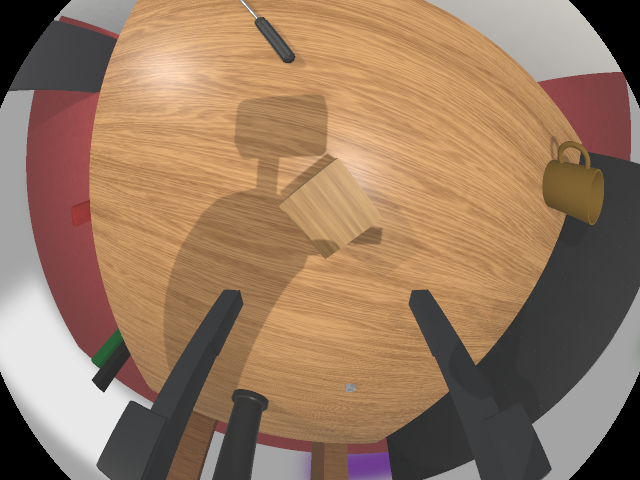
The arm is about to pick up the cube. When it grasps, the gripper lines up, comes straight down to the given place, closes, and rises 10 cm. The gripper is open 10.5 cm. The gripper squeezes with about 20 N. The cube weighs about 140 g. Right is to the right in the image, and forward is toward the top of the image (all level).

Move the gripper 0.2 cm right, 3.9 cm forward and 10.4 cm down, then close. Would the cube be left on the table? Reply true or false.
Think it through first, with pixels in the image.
Open fingertips: [275, 201] and [380, 201]
Their height above the table: 2.5 cm
Way in: clear.
The fingers overlap it by 3.7 cm from their tips.
Width at the pads: 8.3 cm
Once gripped, the pads press on it about 15° from head-on.
Weight: about 140 g
Center of mass: [330, 203], 0.5 cm horizontally from the middle of where it's gripped
The pads can hold that.
Answer: false

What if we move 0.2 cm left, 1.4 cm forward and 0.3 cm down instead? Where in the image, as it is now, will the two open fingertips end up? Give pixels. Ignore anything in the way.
[237, 275] and [410, 275]

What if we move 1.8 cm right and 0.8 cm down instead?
[272, 291] and [430, 288]

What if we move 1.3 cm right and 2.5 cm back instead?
[266, 327] and [418, 324]

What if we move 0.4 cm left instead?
[236, 296] and [404, 297]
